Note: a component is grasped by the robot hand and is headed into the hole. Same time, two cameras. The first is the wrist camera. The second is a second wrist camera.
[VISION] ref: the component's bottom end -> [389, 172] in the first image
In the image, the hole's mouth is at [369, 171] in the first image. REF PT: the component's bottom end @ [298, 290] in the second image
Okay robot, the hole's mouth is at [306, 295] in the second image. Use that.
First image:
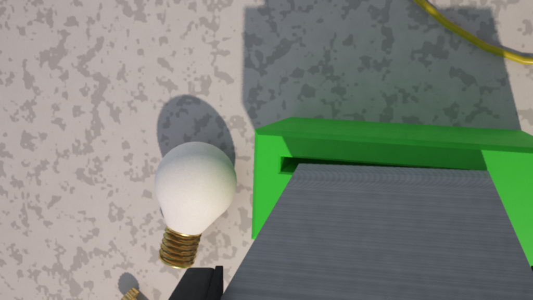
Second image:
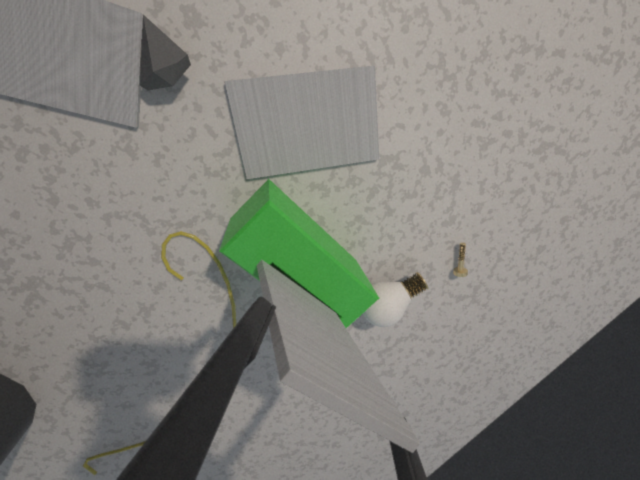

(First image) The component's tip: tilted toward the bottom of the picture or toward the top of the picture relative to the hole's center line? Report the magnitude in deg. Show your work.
Tip at [389, 172]
50 mm back along its center line: [383, 245]
If it were straight, that would be at [380, 211]
The difference has a component of 34.7 px toward the bottom of the picture
At about 4.22 px/mm, that's 34.7 / 4.22 = 8.2 mm
Its rear end leans asin(8.2 / 50) = 9° that way, so its tip points toward the top of the picture
Final answer: 9 degrees up

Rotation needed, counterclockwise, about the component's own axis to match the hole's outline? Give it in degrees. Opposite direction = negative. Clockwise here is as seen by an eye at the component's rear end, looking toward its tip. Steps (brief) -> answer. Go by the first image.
Across its tip, its midline runs from [299, 169] to [487, 177]
Matched to the hole, that would run from [299, 166] to [487, 180]
So it's rolled about 2° counterclockwise
Final answer: -2

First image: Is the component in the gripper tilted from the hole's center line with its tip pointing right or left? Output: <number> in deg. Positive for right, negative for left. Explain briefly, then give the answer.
Tip at [389, 172]
50 mm back along its center line: [383, 245]
If it were straight, that would be at [380, 211]
The difference has a component of 3.5 px right
At about 4.47 px/mm, that's 3.5 / 4.47 = 0.8 mm
Its rear end leans asin(0.8 / 50) = 1° that way, so its tip points left
Final answer: -1
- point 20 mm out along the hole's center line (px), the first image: [363, 183]
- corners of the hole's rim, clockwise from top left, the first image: [280, 156], [467, 171], [465, 188], [279, 171]
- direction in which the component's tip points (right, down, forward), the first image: [0.25, -0.30, 0.92]
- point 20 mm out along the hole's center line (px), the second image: [311, 315]
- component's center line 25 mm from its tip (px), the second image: [308, 310]
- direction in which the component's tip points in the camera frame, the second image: [-0.30, -0.24, 0.92]
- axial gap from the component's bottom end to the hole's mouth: 0.9 mm
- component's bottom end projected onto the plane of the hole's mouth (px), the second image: [298, 289]
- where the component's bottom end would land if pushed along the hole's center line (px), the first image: [389, 172]

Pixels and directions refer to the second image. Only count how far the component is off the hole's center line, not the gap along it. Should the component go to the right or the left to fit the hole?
It should go to the right.

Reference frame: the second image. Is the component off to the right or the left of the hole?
It's off to the left.
